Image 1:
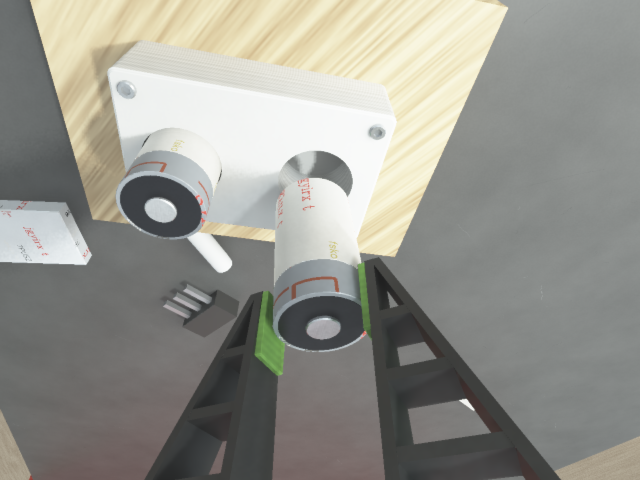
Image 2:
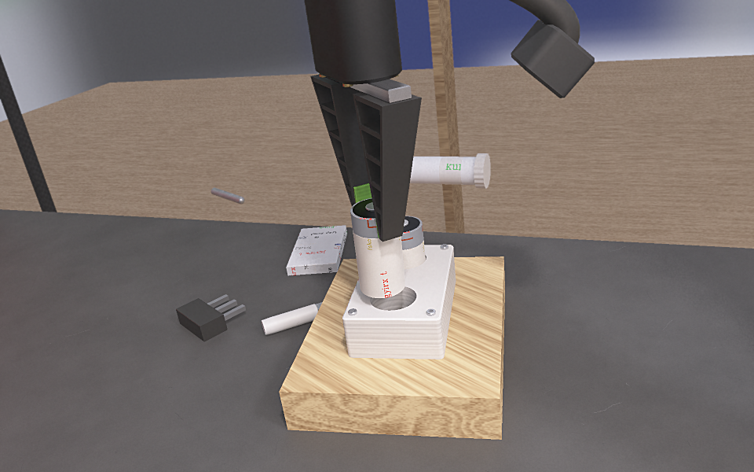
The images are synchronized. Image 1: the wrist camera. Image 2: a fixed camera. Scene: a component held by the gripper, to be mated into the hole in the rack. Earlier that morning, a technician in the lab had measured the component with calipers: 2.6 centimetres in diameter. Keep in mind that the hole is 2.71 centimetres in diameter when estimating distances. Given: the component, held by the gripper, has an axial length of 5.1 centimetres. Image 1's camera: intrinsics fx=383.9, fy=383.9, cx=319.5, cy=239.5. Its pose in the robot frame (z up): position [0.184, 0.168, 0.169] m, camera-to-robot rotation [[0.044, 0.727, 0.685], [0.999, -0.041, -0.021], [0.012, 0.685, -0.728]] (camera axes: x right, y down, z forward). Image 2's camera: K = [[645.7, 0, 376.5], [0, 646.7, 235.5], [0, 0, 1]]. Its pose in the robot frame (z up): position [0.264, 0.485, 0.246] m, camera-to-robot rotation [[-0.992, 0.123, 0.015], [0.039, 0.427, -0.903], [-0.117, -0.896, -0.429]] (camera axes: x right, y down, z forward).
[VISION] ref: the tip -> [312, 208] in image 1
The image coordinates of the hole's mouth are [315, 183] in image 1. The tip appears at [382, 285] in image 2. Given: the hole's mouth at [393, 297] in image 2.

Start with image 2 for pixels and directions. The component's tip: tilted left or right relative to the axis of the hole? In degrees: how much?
left, 1 deg
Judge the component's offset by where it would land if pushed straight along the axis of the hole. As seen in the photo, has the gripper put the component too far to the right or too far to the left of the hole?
It has put it too far to the left.
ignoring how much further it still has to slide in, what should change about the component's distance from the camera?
make it closer
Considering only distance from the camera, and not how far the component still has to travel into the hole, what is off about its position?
It is too far from the camera
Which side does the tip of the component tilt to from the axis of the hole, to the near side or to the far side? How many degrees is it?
far side, 3 deg
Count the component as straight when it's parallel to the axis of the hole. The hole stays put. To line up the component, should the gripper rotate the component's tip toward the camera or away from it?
Rotate the tip 3° toward the camera.
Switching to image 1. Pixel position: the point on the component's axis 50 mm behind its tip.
[323, 325]
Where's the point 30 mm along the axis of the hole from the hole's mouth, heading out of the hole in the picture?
[315, 240]
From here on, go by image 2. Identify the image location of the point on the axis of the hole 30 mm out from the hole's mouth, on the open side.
[387, 251]
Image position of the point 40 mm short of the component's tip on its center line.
[376, 224]
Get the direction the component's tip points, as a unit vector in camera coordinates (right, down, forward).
[0.10, 0.87, 0.48]
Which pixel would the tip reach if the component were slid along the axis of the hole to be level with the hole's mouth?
[384, 297]
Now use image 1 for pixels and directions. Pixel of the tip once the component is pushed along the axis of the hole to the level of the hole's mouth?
[312, 195]
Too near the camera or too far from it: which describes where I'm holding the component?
Too far from it.
